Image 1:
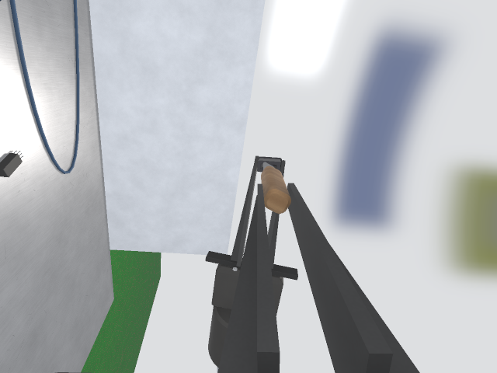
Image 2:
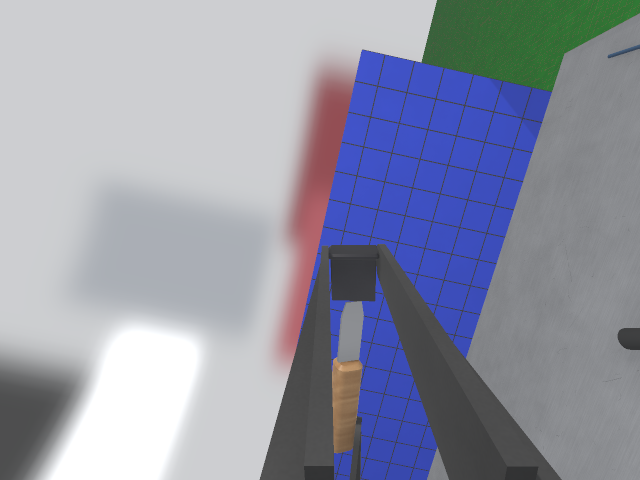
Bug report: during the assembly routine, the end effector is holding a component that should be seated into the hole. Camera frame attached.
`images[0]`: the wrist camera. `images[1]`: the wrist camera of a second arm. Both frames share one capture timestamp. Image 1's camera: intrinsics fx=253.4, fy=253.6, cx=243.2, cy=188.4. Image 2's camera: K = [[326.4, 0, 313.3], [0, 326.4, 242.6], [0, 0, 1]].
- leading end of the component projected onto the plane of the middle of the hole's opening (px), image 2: x=353, y=292
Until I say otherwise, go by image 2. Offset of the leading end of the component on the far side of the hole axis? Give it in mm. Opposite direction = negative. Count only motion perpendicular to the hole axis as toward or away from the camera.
3
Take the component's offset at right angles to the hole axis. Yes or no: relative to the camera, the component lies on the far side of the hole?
Yes
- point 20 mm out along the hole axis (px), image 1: x=268, y=169
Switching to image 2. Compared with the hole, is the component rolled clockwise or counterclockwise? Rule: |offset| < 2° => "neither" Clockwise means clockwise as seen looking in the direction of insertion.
clockwise
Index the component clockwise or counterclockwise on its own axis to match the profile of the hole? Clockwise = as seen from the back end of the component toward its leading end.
counterclockwise
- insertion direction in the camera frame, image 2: [-0.05, -0.94, -0.35]
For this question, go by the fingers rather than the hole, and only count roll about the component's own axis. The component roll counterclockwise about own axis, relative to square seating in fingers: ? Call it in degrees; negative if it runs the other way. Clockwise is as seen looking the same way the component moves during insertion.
-29.8
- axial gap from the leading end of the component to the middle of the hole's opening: 5 mm
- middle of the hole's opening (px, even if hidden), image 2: x=353, y=295
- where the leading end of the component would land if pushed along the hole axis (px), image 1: x=269, y=163
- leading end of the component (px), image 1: x=268, y=164
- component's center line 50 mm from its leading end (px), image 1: x=272, y=180
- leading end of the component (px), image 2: x=353, y=301
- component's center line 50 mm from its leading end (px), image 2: x=345, y=384
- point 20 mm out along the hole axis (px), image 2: x=353, y=329
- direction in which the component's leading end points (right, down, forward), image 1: [0.04, -0.32, 0.94]
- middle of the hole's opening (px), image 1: x=268, y=166
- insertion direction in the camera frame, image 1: [0.13, -0.21, 0.97]
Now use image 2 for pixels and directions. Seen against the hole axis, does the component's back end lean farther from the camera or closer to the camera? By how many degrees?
closer, 6.1°
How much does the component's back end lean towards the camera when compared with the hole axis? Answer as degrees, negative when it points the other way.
6.1
